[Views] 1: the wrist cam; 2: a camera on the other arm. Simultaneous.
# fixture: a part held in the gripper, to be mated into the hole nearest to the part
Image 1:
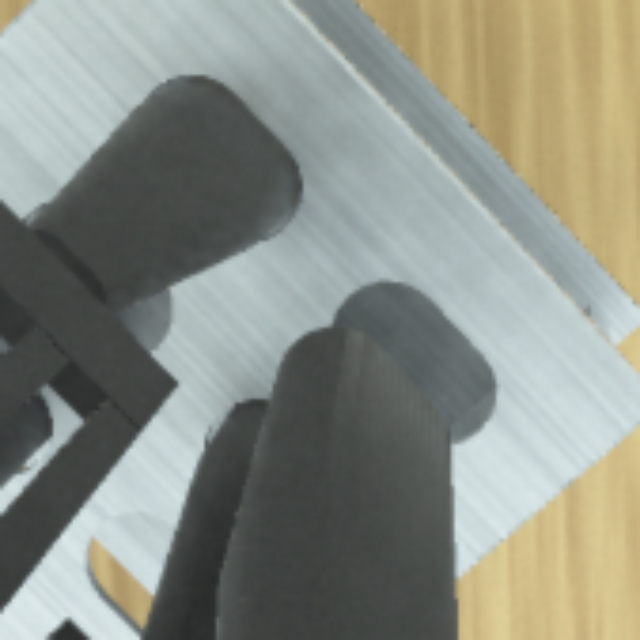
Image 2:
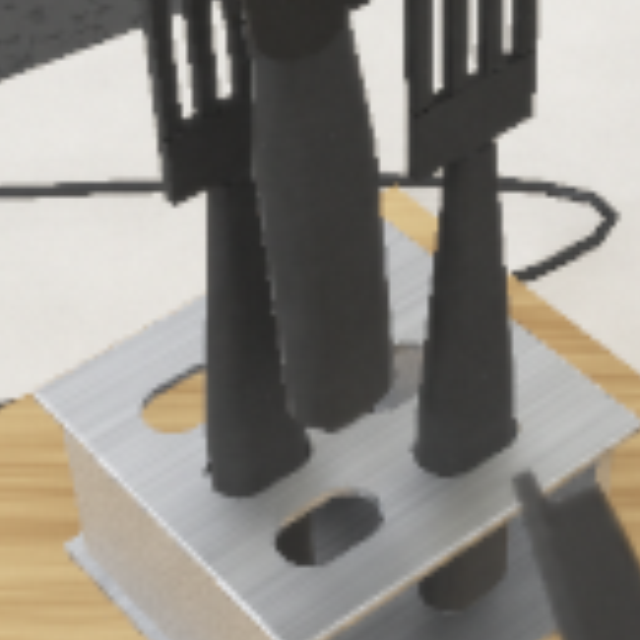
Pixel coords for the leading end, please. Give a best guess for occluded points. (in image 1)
(366, 398)

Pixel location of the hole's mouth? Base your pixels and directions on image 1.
(413, 364)

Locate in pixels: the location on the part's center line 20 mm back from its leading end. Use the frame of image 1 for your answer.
(356, 488)

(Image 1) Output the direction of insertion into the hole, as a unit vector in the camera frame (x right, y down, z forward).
[0.06, -0.31, 0.95]

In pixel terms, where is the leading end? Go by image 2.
(344, 409)

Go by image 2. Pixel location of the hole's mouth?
(329, 525)

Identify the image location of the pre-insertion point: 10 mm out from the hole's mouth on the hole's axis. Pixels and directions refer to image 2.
(326, 476)

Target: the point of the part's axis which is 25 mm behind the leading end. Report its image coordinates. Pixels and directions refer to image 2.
(328, 275)

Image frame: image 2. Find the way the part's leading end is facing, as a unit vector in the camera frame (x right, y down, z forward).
[0.11, 0.63, 0.77]

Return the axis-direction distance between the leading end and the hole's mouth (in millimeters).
20.9

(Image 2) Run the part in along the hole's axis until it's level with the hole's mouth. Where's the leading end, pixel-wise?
(348, 515)

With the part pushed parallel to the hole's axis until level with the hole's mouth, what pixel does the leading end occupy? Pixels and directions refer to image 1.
(391, 335)

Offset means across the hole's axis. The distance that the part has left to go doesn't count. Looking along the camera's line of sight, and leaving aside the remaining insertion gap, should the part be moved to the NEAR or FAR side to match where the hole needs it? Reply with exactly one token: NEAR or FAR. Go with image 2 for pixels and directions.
NEAR

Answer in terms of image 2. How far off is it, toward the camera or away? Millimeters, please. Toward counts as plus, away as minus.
-1.6 mm

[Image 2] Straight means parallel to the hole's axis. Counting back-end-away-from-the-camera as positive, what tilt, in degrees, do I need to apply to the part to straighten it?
4 degrees

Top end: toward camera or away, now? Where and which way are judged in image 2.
toward
